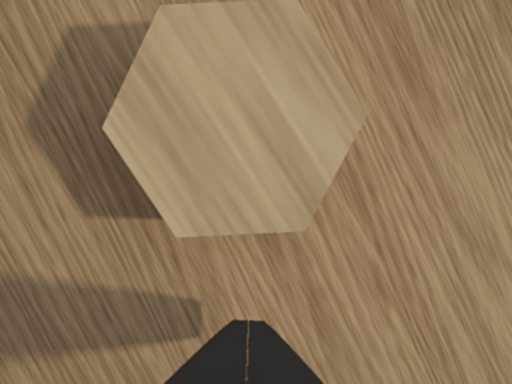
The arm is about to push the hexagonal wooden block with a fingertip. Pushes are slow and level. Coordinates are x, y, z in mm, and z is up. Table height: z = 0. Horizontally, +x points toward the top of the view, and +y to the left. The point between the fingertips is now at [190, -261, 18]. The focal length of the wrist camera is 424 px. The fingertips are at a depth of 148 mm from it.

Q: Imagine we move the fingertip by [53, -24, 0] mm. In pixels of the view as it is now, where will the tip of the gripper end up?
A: [317, 188]

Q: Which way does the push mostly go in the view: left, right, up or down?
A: up

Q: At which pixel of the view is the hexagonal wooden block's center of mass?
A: [236, 124]

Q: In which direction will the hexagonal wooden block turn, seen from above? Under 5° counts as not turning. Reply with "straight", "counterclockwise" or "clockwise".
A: counterclockwise
